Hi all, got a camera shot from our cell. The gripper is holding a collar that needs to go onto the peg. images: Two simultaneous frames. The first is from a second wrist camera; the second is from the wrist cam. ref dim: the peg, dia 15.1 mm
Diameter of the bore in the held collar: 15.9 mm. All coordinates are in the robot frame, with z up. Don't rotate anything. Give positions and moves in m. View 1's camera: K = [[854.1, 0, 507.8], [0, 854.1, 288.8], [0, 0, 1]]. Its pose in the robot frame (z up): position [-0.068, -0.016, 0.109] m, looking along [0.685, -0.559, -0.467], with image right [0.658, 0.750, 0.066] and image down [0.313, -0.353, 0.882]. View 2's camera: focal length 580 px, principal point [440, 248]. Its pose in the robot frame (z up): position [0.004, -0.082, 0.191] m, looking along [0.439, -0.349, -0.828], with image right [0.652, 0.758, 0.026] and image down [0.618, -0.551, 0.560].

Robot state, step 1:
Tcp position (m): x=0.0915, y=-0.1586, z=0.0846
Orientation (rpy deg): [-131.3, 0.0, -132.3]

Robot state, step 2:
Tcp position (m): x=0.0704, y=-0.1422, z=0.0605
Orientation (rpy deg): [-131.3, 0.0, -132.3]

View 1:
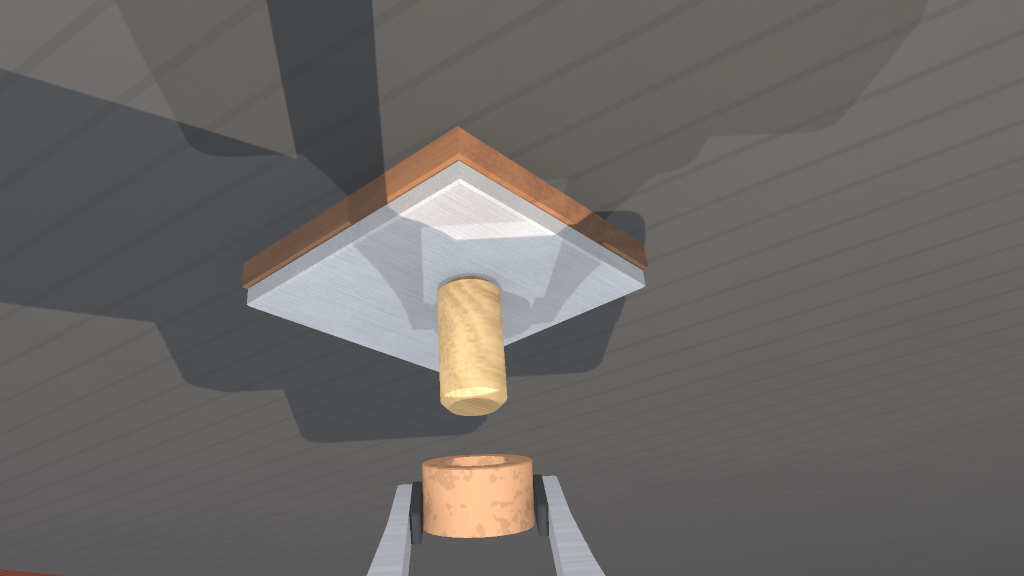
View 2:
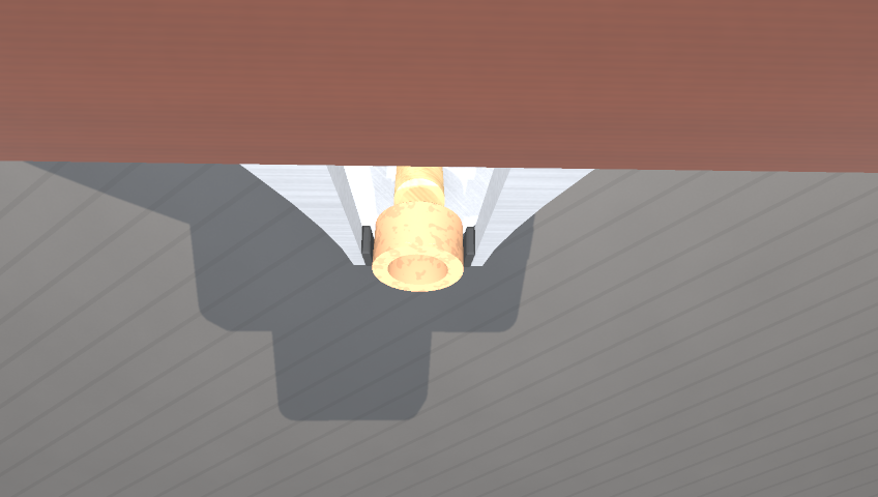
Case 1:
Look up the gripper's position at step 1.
x=0.0915, y=-0.1586, z=0.0846

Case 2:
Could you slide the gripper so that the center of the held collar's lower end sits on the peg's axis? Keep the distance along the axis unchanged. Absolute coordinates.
x=0.0703, y=-0.1422, z=0.0605

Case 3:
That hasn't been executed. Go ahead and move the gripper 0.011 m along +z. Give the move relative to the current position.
x=0.0000, y=0.0000, z=0.0110
